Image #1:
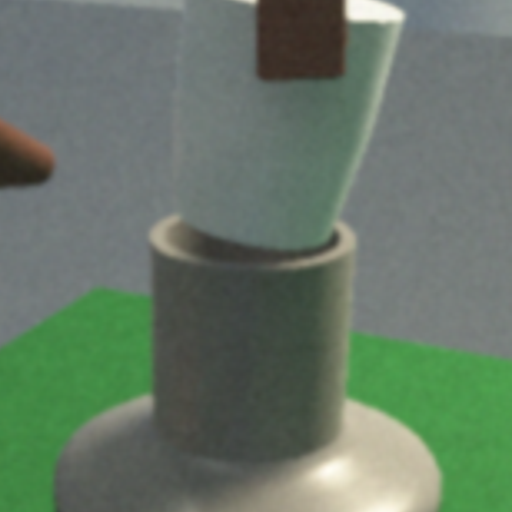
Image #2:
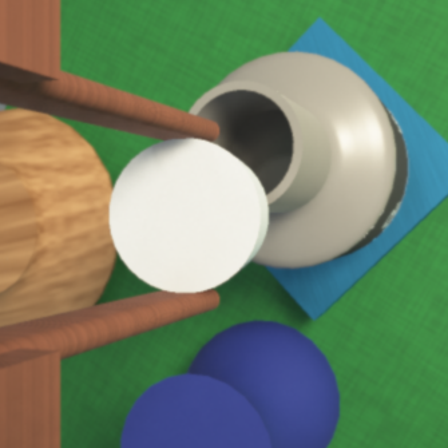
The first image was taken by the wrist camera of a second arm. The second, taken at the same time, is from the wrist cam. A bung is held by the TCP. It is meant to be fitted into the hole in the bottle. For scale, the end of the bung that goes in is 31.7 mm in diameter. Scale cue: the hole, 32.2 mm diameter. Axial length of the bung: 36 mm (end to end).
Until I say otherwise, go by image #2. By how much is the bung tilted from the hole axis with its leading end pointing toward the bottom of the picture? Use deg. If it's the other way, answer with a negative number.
1.1

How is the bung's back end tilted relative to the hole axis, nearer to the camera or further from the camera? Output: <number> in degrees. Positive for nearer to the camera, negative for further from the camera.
9.0

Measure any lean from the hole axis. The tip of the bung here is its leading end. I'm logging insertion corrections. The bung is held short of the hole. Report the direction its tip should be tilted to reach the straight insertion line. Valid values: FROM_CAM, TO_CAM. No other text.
TO_CAM

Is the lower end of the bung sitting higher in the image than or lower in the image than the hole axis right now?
Lower

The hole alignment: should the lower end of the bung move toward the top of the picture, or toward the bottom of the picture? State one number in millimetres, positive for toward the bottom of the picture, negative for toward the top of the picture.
-19.4

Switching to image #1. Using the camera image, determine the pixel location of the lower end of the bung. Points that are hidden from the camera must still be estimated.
(252, 221)

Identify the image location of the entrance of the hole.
(252, 235)

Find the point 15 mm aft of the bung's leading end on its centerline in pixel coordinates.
(269, 131)

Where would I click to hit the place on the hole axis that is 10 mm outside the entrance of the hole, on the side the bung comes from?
(253, 180)

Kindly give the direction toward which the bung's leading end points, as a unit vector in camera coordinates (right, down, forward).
[-0.16, 0.87, 0.46]

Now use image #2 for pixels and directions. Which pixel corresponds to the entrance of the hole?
(239, 146)

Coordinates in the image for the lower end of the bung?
(220, 214)

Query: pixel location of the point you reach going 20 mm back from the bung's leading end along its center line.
(202, 215)

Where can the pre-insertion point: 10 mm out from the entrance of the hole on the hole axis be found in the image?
(226, 142)

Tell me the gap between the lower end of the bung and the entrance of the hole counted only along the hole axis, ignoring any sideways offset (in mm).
8.6

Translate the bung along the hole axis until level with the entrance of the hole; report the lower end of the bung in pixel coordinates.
(232, 214)

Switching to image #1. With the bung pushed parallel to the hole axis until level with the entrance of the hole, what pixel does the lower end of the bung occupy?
(251, 271)

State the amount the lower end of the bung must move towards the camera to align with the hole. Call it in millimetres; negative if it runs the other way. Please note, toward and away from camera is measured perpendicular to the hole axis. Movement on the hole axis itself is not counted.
-19.4

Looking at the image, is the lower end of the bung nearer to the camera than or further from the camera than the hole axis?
Nearer
